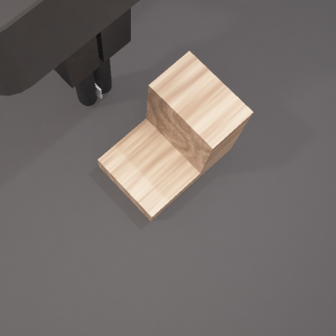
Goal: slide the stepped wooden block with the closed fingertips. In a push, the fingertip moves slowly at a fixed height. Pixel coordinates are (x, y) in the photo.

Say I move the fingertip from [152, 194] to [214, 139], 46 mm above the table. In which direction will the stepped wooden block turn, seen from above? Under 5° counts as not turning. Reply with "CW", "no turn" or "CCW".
CCW
